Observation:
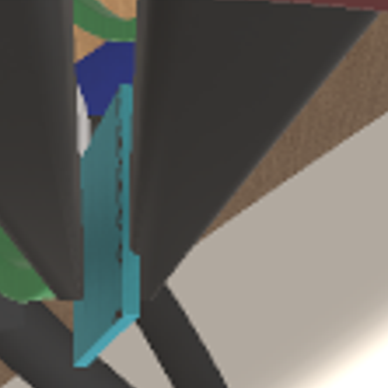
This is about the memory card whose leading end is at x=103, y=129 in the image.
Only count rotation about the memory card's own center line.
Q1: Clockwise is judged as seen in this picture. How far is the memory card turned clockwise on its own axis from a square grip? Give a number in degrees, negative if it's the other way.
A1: +16
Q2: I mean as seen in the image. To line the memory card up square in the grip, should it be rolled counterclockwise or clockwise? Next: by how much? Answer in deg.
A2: 16 degrees counterclockwise
